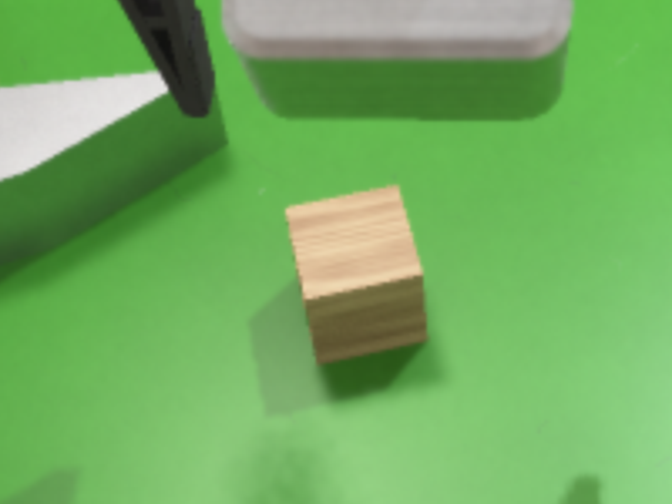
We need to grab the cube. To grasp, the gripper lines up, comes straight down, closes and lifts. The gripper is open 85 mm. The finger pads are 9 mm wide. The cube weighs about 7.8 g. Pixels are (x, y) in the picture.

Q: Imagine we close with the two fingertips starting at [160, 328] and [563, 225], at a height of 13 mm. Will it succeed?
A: Yes.
